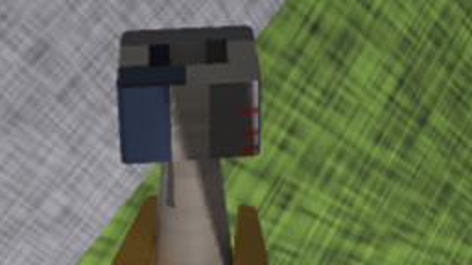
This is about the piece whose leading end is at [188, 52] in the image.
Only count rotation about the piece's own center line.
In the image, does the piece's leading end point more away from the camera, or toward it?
toward

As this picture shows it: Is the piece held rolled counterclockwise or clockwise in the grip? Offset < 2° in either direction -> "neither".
counterclockwise

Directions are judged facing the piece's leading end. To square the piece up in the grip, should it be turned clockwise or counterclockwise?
clockwise

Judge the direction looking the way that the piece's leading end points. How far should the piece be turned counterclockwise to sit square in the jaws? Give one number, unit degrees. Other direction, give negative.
7

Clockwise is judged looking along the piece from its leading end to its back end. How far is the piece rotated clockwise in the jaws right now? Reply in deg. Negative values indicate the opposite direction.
-7
